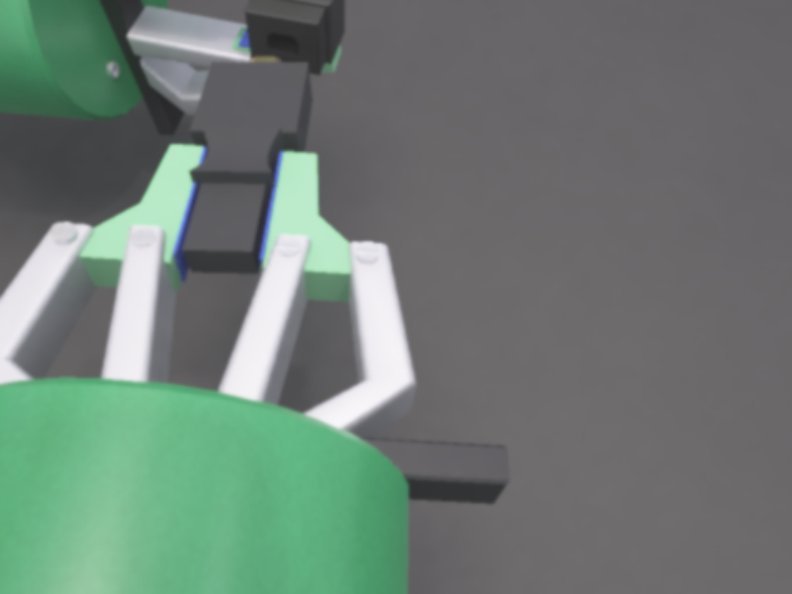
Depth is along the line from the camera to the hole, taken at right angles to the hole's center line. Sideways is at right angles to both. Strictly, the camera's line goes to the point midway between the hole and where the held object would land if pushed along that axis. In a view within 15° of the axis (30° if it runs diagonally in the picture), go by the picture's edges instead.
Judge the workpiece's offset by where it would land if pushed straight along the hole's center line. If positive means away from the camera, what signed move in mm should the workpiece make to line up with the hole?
+0.9 mm
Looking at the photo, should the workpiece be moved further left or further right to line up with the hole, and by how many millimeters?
Further right, 1.2 mm
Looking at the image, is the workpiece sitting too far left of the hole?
Yes
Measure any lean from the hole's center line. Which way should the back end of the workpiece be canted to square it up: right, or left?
It should be canted left.
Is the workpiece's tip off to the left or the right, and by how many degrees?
The left, 8.3°
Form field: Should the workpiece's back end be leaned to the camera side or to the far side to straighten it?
The back end should be leaned 5.6° to the far side.
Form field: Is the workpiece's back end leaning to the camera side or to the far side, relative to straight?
The back end leans 5.6° to the camera side.
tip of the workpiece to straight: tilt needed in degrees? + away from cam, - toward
-5.6°
